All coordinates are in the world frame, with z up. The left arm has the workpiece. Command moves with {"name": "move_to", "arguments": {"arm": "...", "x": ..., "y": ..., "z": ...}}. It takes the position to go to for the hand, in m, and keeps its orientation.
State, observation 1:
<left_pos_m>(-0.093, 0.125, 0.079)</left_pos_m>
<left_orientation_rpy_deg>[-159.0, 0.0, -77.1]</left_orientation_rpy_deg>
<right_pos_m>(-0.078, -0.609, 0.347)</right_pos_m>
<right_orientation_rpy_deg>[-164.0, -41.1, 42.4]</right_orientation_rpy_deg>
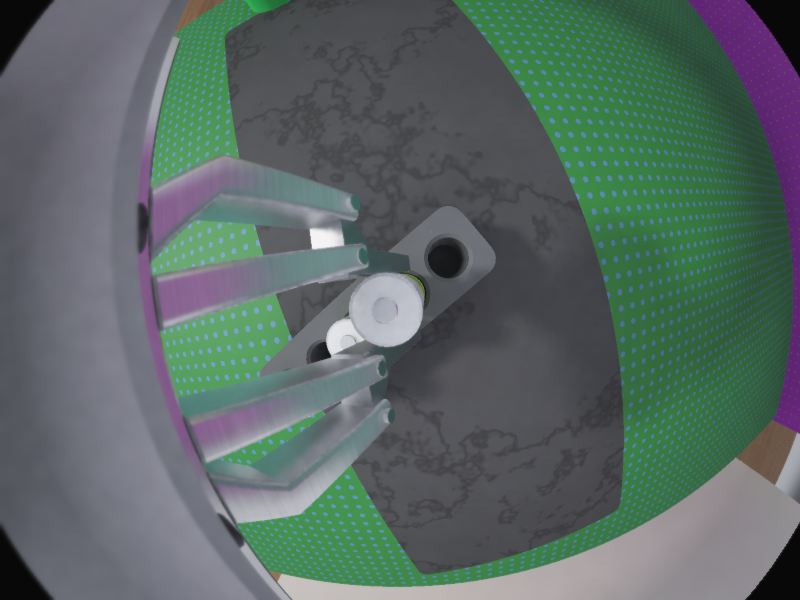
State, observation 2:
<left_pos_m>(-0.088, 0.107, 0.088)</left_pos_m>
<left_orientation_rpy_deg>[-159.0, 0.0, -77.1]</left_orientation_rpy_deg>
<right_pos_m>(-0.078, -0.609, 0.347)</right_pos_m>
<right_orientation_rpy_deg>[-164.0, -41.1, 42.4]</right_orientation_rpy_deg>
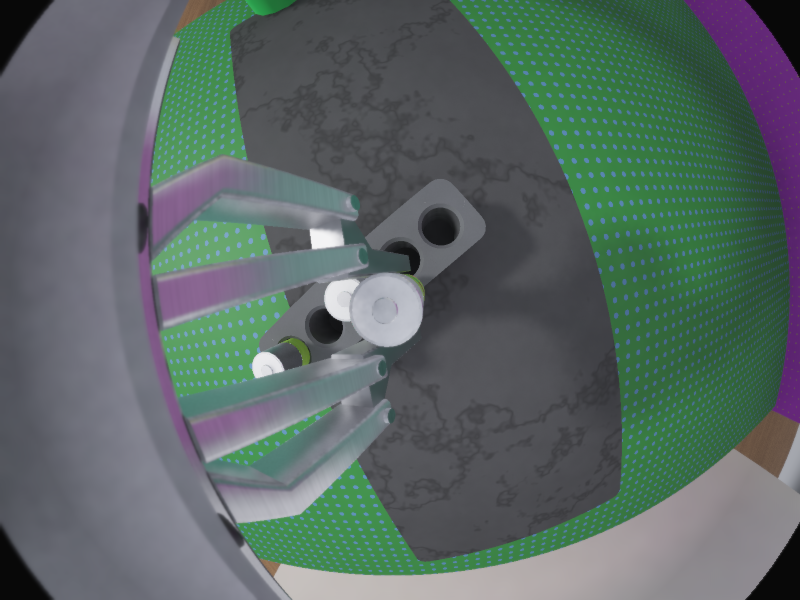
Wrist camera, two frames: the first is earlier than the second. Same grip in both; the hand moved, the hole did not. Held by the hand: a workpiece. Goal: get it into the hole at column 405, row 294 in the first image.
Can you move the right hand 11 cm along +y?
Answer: {"name": "move_to", "arguments": {"arm": "right", "x": -0.078, "y": -0.499, "z": 0.347}}
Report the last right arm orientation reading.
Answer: [-164.0, -41.1, 42.4]
